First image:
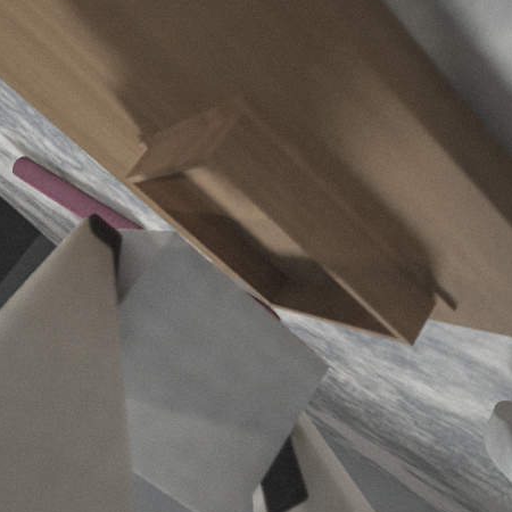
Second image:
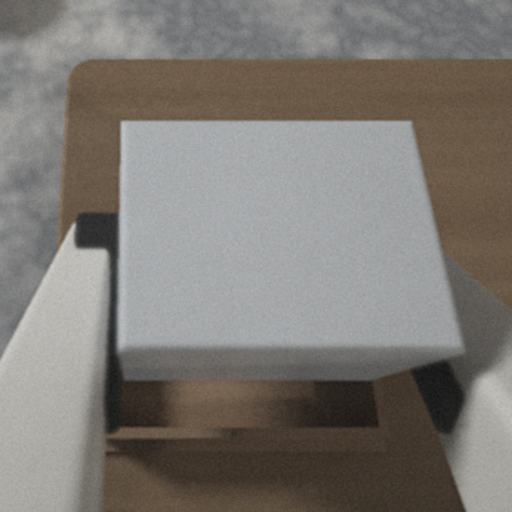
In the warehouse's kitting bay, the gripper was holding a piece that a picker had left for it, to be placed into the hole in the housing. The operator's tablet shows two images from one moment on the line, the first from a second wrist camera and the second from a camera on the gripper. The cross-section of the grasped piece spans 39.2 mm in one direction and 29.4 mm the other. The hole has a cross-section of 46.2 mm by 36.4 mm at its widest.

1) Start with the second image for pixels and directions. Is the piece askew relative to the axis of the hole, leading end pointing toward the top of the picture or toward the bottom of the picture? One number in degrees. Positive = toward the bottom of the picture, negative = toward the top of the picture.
0
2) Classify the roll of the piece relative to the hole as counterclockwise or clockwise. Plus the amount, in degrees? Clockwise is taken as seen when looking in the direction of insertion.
0 degrees
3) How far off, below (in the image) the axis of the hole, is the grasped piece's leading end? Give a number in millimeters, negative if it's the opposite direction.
-3.1
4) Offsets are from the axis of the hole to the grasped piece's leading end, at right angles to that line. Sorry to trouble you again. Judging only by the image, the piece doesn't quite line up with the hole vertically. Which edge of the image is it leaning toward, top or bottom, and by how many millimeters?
Top, 3.1 mm
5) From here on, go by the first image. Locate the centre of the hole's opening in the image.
(248, 251)
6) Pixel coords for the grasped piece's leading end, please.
(214, 288)
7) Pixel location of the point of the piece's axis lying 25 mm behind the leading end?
(141, 396)
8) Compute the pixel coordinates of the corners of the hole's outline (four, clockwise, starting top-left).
(131, 183), (211, 164), (399, 339), (271, 304)
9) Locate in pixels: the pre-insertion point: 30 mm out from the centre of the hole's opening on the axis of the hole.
(161, 381)
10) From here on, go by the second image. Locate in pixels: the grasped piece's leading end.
(240, 287)
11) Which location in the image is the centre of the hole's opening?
(234, 315)
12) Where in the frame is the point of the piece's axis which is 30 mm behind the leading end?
(273, 234)
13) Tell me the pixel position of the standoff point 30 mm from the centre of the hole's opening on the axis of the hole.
(263, 276)
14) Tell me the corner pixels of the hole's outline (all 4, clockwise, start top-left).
(110, 219), (346, 219), (379, 427), (105, 427)
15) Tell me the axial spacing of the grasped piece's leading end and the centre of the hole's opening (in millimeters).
9.5 mm
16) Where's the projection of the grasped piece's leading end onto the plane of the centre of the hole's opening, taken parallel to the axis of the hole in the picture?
(233, 298)
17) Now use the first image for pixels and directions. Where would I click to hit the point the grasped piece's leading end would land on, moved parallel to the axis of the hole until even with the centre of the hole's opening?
(240, 250)
